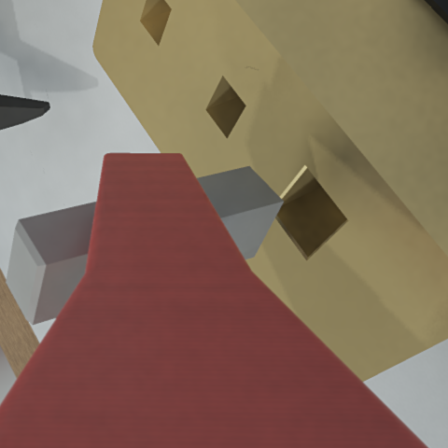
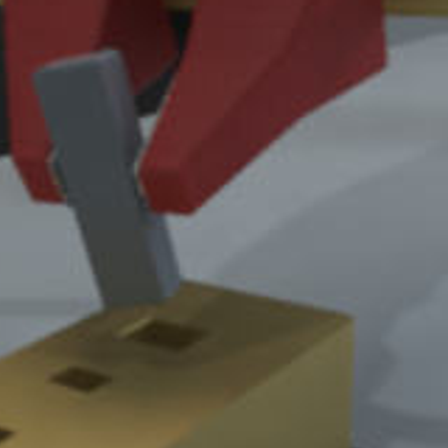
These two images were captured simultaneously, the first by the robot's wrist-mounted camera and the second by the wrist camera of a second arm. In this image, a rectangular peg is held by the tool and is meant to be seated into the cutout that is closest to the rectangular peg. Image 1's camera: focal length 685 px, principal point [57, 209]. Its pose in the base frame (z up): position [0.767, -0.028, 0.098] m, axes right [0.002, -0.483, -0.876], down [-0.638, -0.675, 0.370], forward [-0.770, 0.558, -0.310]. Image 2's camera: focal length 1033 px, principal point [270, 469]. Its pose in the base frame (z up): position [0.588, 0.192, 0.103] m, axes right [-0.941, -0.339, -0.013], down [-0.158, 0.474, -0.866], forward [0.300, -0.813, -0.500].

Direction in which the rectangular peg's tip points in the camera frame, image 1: [0.88, -0.20, 0.43]
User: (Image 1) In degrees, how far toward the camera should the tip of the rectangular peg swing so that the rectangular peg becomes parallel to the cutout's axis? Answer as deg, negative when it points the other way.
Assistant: +8.8
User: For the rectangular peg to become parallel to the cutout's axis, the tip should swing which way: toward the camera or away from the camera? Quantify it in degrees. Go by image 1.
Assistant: Toward, 8.8 deg
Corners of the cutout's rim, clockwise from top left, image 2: [118, 335], [151, 317], [210, 332], [178, 350]
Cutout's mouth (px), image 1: [305, 214]
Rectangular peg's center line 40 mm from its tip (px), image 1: [49, 266]
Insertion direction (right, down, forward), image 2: [0.01, 0.87, 0.50]
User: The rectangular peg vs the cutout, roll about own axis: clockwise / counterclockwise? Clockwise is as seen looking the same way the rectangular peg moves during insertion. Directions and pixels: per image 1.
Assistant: Counterclockwise
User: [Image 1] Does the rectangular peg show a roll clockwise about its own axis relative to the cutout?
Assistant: No
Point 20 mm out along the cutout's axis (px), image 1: [213, 259]
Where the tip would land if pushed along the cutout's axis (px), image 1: [293, 193]
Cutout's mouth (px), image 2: [164, 333]
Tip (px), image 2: [144, 299]
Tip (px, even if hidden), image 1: [255, 211]
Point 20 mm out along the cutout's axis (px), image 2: [157, 236]
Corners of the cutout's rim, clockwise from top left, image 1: [305, 168], [345, 219], [306, 258], [271, 210]
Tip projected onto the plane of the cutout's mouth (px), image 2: [147, 339]
